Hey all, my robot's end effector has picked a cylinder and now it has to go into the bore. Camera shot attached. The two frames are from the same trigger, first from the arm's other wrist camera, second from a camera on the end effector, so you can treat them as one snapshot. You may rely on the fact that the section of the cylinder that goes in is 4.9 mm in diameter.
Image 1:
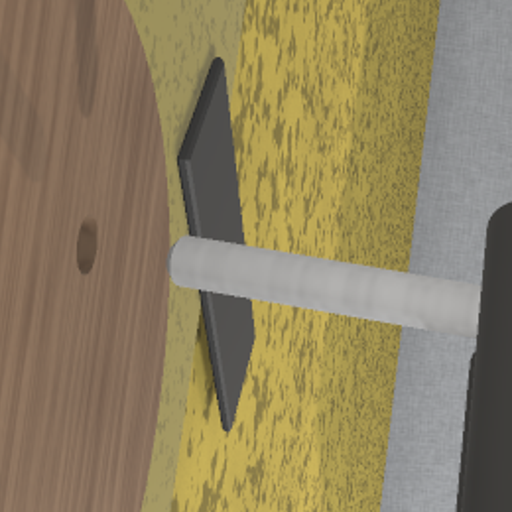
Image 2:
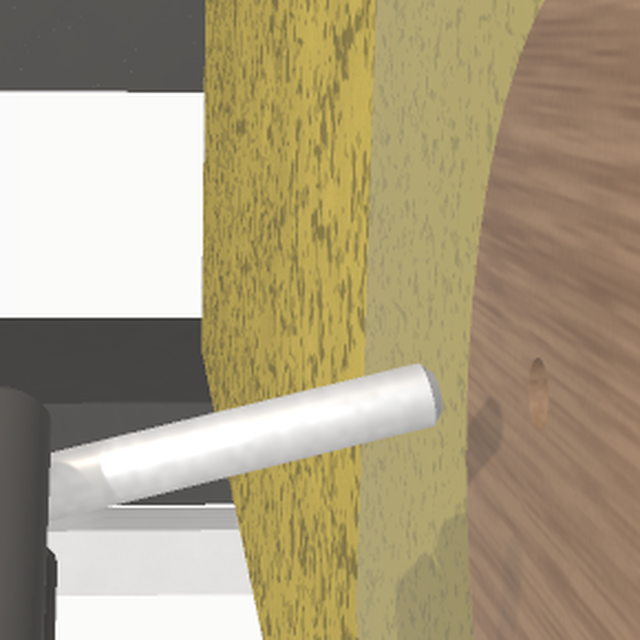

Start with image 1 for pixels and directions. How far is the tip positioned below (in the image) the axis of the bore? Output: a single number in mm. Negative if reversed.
0.4
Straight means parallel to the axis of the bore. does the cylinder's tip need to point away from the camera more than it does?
no
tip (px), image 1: [175, 259]
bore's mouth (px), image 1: [87, 244]
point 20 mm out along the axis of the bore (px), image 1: [301, 269]
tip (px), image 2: [435, 392]
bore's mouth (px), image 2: [538, 394]
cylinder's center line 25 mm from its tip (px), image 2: [118, 470]
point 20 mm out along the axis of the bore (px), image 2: [280, 395]
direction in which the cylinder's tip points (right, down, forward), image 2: [0.97, -0.23, 0.10]
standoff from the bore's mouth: 8.1 mm
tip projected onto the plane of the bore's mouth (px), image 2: [539, 391]
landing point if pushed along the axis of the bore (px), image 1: [88, 249]
